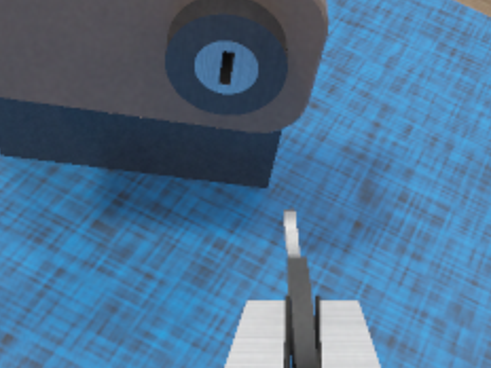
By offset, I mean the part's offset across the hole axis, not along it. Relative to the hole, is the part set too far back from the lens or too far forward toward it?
Too far back from the lens, 1 mm.

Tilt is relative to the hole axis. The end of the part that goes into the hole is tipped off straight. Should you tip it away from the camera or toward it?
toward

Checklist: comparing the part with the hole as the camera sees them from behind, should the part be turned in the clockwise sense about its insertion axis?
Yes

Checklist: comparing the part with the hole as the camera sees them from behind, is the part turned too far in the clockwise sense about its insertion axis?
No

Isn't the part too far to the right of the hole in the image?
Yes

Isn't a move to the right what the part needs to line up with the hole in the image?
No

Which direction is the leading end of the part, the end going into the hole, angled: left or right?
left

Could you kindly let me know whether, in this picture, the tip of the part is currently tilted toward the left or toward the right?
The tip is tilted toward the left.
